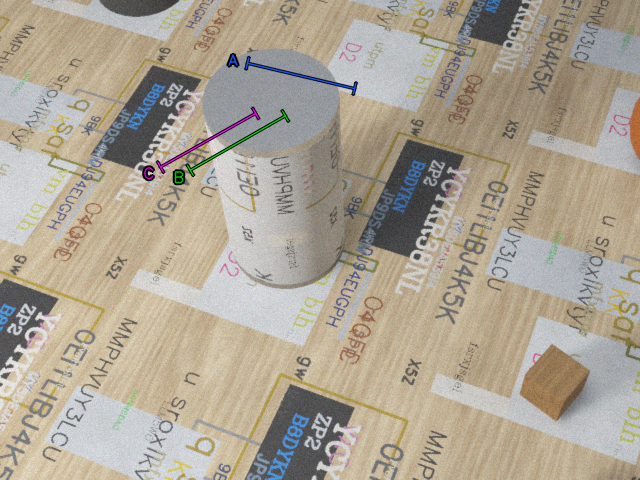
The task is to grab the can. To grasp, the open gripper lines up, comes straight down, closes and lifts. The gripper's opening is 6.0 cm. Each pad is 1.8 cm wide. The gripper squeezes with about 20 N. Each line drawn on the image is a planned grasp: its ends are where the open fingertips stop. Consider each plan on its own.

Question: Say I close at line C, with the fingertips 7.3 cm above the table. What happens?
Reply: A finger hits the can on the way in.

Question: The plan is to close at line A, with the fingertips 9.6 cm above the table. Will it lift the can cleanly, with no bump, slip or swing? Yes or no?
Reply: No
